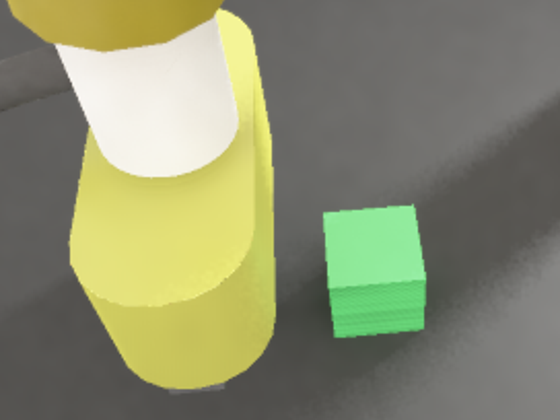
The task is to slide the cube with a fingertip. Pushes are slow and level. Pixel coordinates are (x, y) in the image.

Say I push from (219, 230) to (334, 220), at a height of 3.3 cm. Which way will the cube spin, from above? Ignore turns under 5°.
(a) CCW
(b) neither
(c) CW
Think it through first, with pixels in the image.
In the image, it goes mostly right.
The center of mass is at (374, 272). Projected to the push's height, it's at (373, 252).
The push's line passes above the center of mass.
Pushing right, above the center of mass, turns it clockwise.
Answer: c
